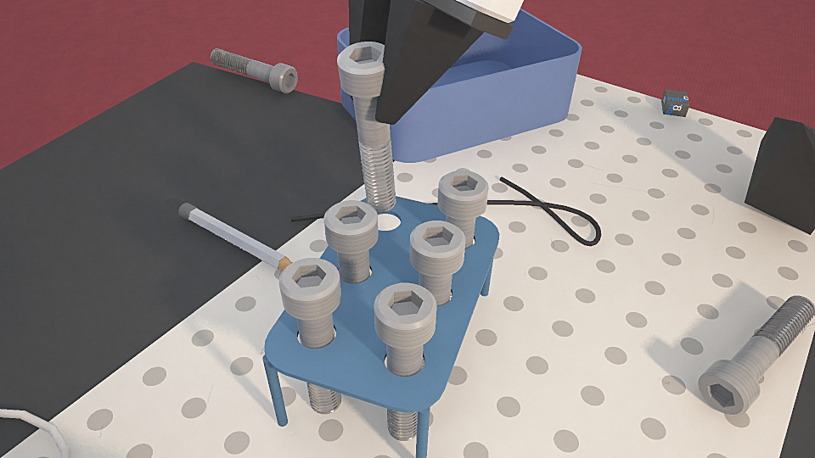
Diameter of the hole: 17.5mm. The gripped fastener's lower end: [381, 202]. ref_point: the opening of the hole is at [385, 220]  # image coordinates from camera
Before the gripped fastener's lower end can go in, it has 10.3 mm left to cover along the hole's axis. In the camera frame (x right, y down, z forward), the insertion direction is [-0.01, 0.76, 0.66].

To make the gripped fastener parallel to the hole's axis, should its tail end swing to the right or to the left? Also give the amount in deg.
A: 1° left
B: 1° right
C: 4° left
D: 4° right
D
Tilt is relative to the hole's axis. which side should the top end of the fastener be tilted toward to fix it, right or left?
right
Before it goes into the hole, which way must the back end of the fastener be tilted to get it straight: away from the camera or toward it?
The back end must be tilted 7° away from the camera.
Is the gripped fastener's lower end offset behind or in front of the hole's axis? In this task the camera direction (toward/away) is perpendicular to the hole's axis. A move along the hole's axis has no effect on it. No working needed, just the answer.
Behind
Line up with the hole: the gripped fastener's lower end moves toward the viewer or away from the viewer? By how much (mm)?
Toward, 2.4 mm
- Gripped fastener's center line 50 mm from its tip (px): [373, 129]
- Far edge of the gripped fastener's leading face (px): [381, 193]
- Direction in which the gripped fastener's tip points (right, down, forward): [0.05, 0.67, 0.74]
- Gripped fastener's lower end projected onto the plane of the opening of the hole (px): [381, 217]
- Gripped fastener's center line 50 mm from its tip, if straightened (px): [380, 122]
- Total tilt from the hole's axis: 8°
